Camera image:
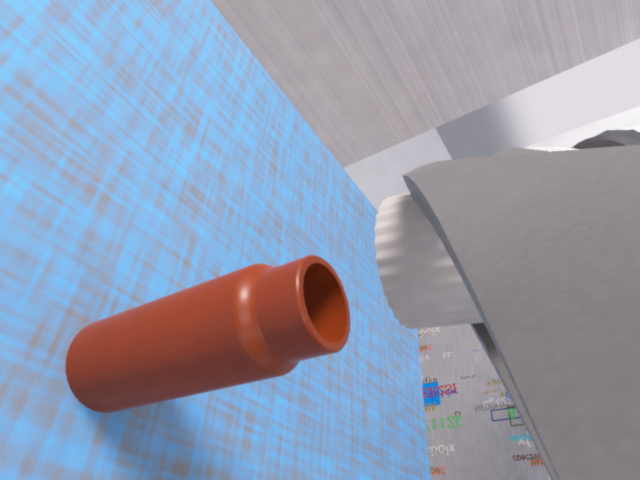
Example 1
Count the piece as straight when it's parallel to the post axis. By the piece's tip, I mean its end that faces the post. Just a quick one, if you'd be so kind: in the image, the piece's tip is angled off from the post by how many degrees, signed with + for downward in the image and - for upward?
-8°
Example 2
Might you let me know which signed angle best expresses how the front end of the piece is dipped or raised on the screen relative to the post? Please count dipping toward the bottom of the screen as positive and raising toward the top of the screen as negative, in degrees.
-8°
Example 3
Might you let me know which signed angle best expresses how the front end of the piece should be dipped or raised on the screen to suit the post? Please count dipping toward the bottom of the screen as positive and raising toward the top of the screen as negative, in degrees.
+8°
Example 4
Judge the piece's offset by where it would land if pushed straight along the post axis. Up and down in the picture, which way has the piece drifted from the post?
Up
